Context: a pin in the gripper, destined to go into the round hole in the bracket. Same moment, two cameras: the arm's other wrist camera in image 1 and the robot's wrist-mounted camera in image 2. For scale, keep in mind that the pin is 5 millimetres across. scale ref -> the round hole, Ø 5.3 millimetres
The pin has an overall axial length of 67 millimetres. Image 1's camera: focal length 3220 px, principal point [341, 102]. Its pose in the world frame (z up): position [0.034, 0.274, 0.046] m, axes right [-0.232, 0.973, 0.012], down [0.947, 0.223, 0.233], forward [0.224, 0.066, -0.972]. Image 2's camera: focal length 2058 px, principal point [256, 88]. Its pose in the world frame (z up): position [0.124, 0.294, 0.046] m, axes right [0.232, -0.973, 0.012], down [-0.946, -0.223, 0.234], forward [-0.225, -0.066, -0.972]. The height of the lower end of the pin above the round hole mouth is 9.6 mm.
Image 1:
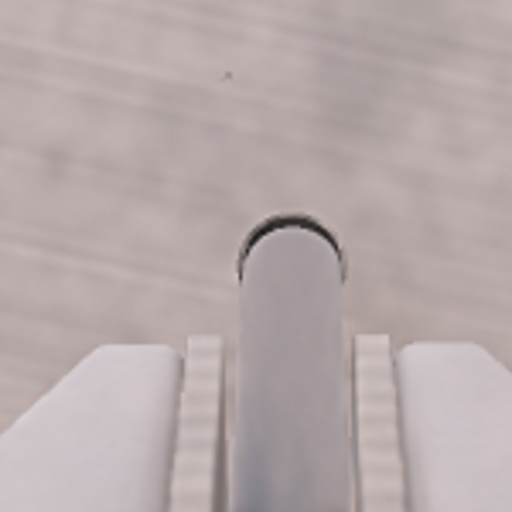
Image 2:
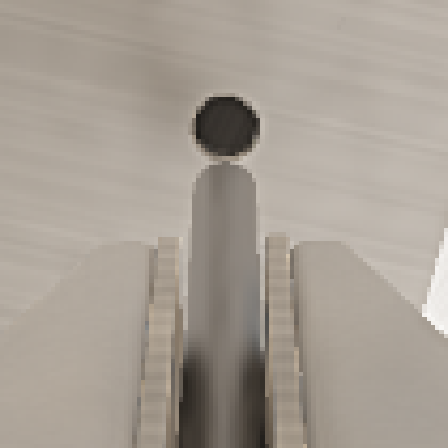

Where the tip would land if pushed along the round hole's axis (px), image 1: [292, 220]
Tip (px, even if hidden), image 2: [224, 189]
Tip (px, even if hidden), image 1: [292, 271]

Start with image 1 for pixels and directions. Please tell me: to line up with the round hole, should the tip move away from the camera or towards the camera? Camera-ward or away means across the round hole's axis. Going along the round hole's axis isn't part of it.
Away

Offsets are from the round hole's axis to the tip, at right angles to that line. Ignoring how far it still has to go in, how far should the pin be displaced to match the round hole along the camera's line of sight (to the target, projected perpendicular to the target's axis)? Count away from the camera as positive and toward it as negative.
+2.5 mm
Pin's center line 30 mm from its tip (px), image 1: [290, 475]
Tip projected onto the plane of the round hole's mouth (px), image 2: [225, 157]

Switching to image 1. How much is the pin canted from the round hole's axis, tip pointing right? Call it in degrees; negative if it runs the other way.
0
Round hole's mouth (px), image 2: [225, 128]
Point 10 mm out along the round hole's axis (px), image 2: [225, 160]
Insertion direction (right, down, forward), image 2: [-0.01, -0.23, 0.97]
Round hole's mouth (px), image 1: [292, 265]
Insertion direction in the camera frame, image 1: [-0.01, -0.23, 0.97]
